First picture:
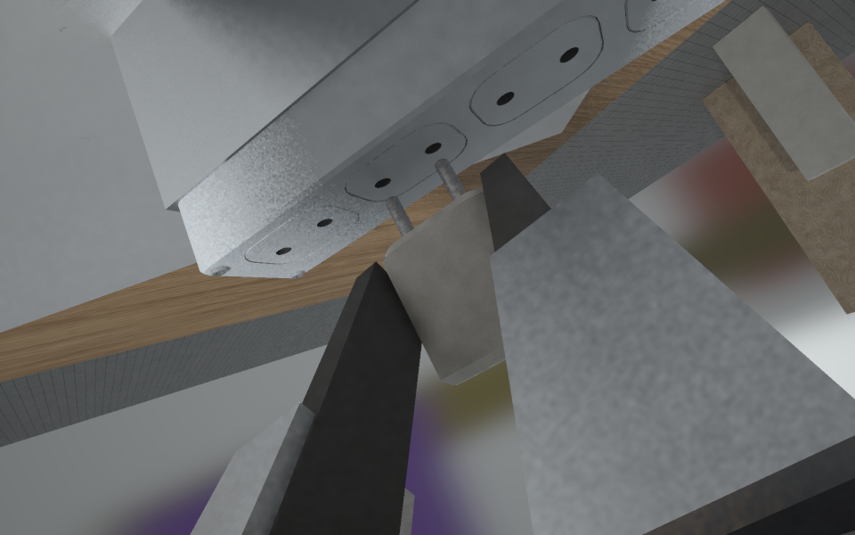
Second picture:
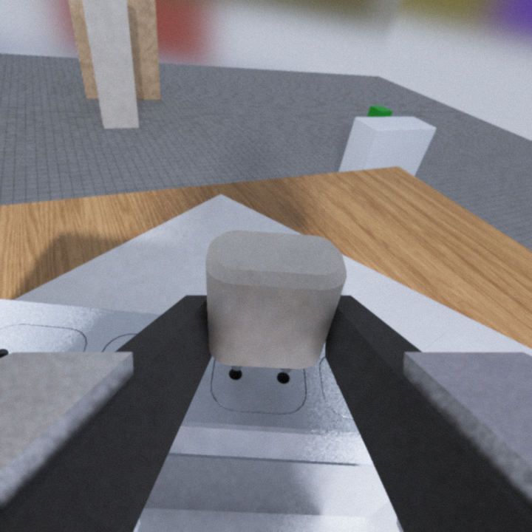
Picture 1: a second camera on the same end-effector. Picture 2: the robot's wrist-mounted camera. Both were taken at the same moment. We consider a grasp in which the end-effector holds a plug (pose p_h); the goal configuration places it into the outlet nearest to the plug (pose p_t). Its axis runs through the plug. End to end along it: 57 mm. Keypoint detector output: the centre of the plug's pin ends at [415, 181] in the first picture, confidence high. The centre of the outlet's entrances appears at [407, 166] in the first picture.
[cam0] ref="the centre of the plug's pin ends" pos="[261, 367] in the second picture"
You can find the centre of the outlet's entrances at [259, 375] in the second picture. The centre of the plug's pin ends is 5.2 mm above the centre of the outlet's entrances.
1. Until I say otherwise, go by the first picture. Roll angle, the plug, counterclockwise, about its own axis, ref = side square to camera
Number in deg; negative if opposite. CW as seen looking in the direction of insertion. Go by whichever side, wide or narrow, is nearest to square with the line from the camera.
17
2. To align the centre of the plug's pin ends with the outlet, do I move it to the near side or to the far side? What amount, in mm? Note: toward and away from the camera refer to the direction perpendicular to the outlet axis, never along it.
0 mm
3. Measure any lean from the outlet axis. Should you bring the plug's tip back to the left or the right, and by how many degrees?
The right, 3°
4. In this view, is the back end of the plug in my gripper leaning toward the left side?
No
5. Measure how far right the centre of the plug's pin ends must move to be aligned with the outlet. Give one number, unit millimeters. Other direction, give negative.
0
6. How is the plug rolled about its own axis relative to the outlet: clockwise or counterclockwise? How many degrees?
0 degrees
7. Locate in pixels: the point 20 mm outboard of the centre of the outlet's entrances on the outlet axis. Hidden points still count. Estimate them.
[434, 223]
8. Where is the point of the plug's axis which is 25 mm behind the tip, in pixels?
[454, 252]
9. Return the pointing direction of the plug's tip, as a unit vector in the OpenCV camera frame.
[-0.45, -0.85, 0.26]
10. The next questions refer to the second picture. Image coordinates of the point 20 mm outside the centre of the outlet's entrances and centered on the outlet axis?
[267, 345]
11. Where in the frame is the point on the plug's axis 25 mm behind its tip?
[267, 326]
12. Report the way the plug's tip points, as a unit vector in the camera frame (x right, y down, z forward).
[-0.09, 0.75, 0.65]
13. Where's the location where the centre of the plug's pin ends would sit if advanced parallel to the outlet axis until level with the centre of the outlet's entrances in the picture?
[259, 374]
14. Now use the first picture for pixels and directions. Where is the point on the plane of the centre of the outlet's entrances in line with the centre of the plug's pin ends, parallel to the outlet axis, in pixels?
[408, 166]
